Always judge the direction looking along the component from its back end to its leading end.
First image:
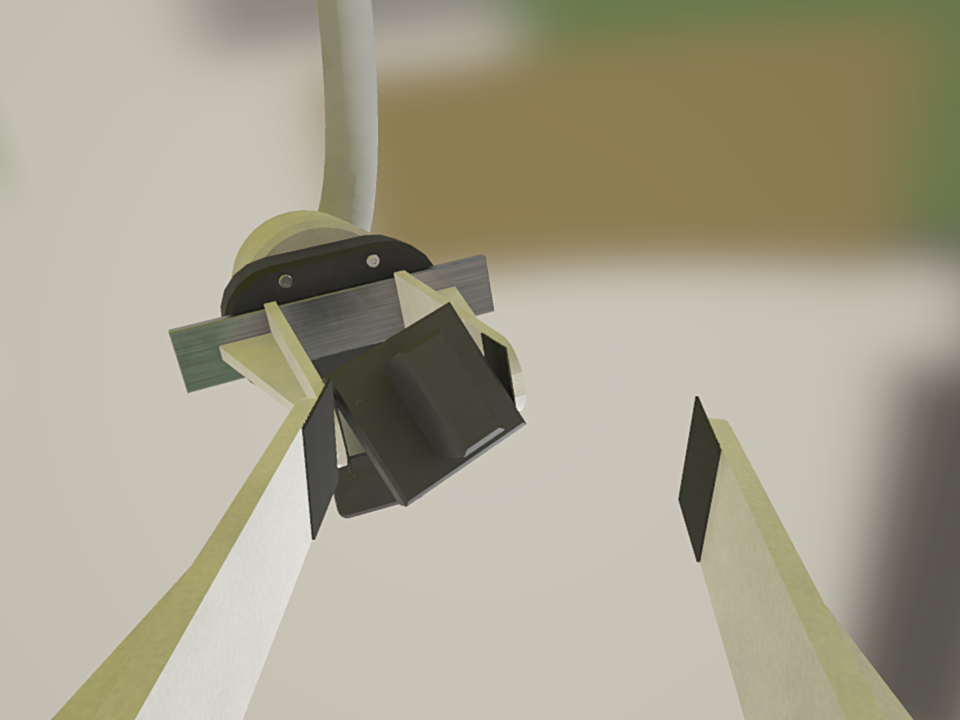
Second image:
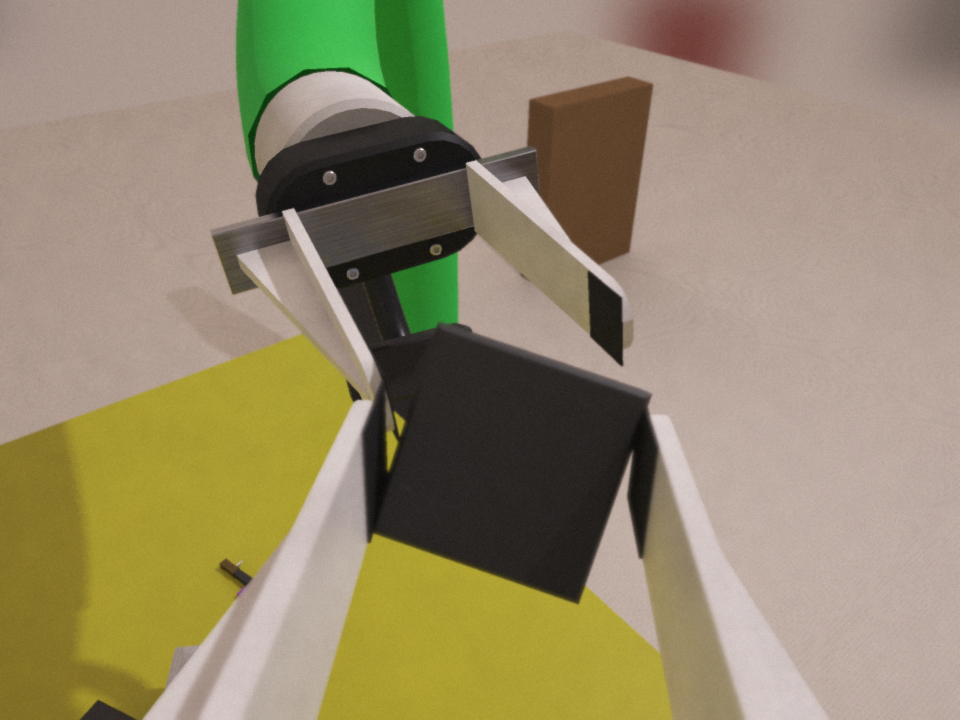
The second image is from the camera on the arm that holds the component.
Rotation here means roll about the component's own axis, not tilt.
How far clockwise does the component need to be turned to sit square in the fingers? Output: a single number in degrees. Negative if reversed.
-16
